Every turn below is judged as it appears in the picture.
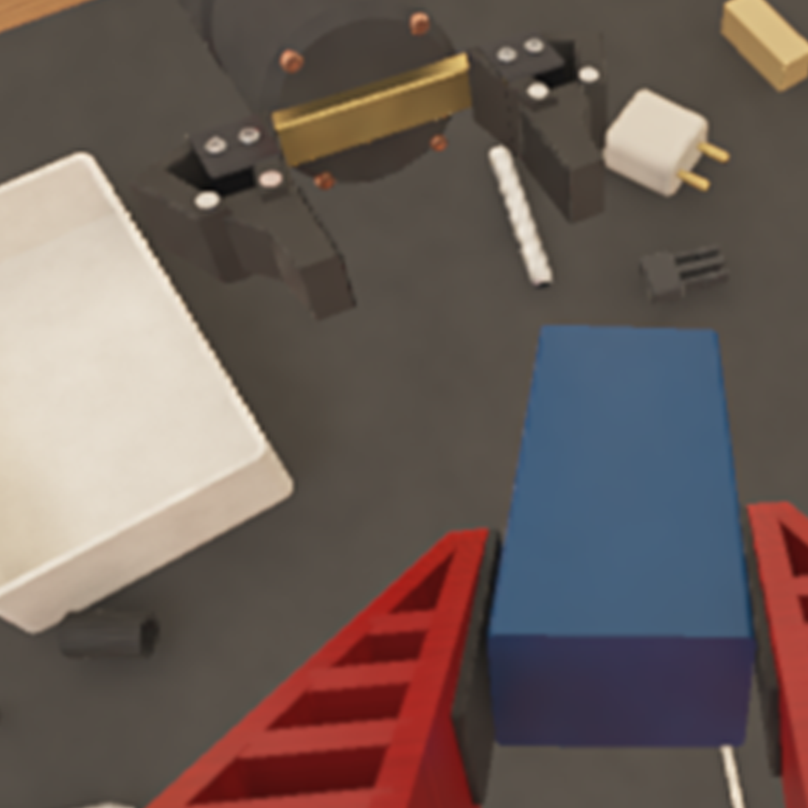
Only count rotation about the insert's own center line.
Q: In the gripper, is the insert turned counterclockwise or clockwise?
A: clockwise
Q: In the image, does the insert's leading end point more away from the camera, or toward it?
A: away
